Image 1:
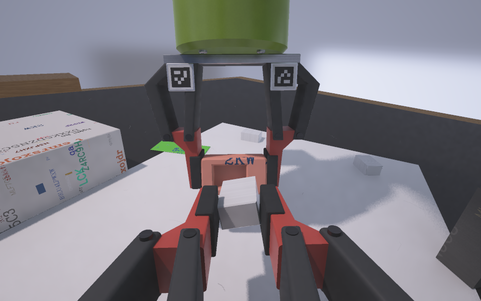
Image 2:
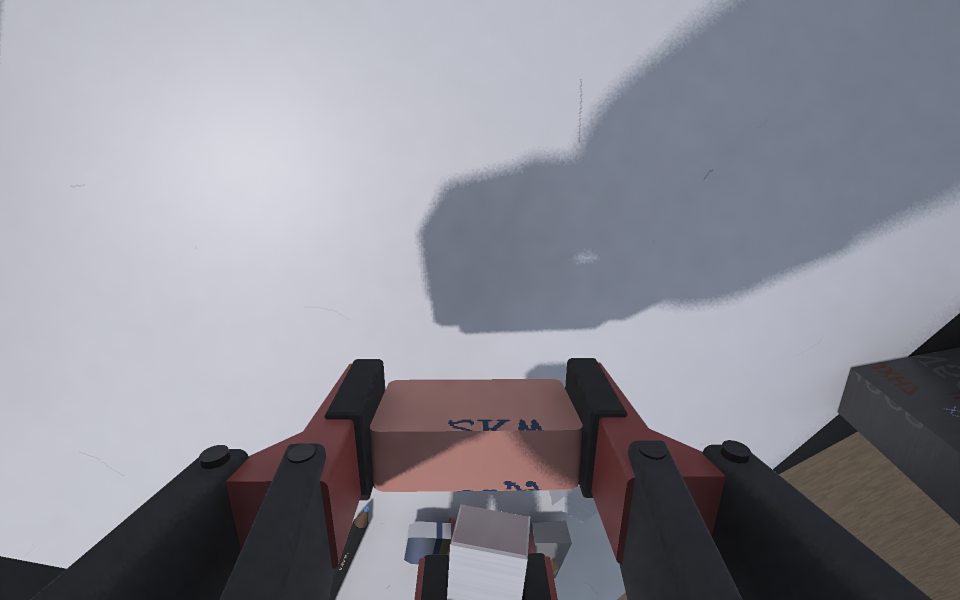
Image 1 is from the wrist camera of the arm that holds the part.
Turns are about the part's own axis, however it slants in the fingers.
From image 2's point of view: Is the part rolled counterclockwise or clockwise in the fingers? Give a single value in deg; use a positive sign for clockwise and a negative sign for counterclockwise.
10.2
